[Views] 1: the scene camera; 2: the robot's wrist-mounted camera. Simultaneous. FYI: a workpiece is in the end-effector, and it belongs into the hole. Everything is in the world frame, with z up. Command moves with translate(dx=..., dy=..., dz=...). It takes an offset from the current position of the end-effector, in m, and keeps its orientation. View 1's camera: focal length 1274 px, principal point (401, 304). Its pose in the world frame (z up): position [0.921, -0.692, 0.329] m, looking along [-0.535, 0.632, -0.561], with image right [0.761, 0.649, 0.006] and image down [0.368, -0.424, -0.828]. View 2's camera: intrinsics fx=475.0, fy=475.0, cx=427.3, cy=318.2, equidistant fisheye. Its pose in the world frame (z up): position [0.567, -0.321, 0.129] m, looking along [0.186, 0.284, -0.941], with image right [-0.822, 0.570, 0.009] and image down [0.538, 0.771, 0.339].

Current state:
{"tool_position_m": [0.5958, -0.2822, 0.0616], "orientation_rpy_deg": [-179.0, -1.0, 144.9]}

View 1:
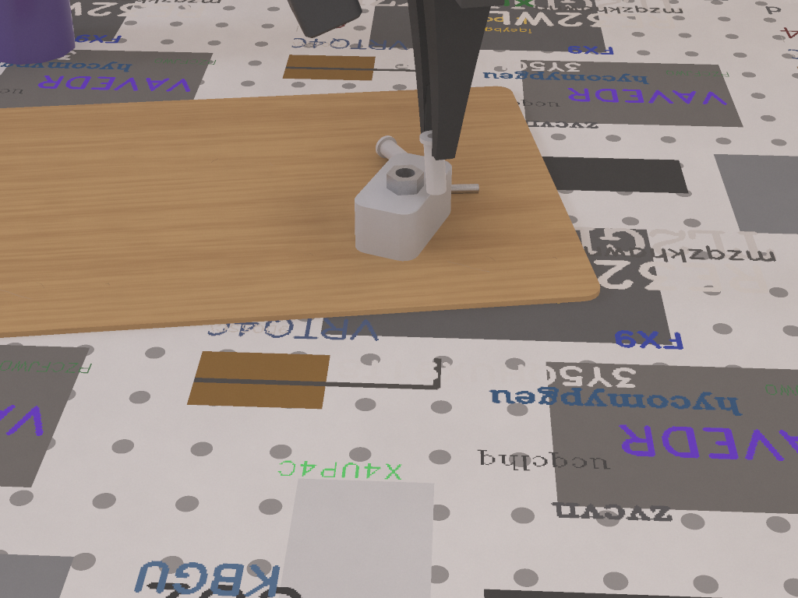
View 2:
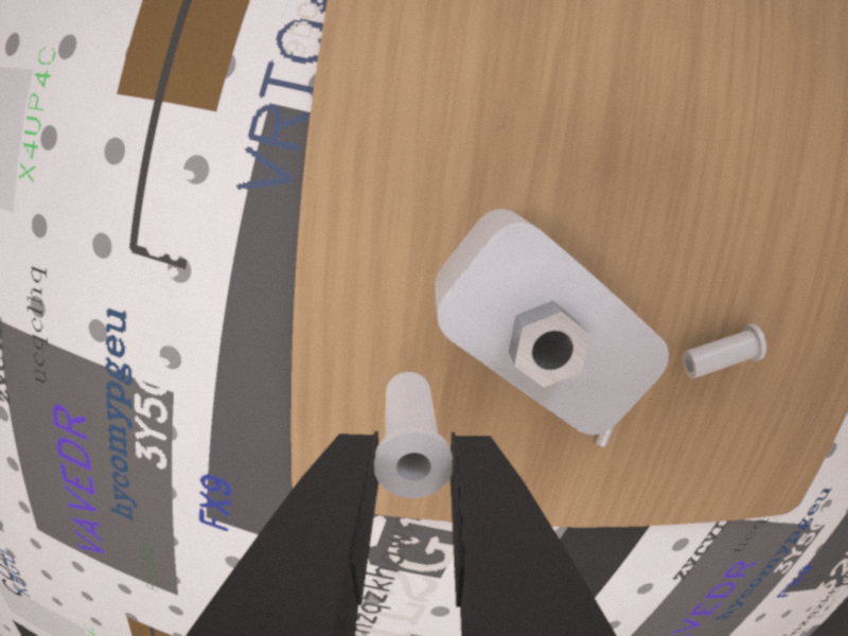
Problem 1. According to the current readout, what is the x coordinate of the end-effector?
0.5958
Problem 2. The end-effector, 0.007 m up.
translate(dx=0.0000, dy=0.0000, dz=0.0070)
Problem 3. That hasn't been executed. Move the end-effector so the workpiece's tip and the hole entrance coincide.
translate(dx=-0.0300, dy=0.0129, dz=-0.0064)
